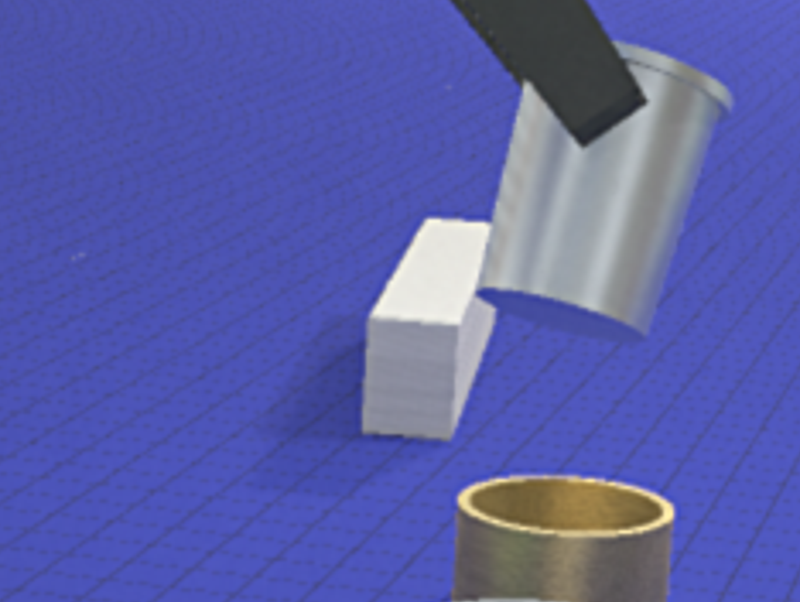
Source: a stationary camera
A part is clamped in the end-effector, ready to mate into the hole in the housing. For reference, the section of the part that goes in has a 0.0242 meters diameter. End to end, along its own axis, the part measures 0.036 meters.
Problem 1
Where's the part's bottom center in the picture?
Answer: [560, 316]

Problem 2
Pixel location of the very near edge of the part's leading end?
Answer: [568, 302]

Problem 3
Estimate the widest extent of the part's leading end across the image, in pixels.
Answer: 177 px

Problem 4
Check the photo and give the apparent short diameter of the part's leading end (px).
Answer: 30 px

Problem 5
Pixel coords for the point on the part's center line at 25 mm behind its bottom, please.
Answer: [608, 144]

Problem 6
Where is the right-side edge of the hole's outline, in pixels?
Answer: [663, 511]

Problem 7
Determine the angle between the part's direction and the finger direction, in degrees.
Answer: 49°

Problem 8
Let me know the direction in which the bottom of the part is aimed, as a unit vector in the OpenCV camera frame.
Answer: [-0.25, 0.95, -0.21]

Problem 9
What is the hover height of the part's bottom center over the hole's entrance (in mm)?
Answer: 27.6 mm

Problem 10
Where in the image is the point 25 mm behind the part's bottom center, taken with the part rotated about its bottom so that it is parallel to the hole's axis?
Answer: [573, 135]

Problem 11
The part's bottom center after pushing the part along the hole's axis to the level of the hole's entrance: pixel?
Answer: [546, 510]

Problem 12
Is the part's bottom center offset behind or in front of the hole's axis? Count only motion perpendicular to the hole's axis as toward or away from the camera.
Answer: in front

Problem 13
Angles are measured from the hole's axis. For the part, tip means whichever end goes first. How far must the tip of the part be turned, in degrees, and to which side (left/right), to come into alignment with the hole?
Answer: 11 degrees, right

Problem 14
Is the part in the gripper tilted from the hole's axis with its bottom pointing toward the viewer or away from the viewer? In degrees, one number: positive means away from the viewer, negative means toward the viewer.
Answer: -22

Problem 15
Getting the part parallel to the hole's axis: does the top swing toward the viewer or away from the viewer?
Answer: toward

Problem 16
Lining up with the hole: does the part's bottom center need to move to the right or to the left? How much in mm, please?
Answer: right, 2.7 mm

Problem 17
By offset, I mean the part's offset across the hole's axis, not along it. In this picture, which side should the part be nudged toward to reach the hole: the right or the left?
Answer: It should be nudged toward the right.
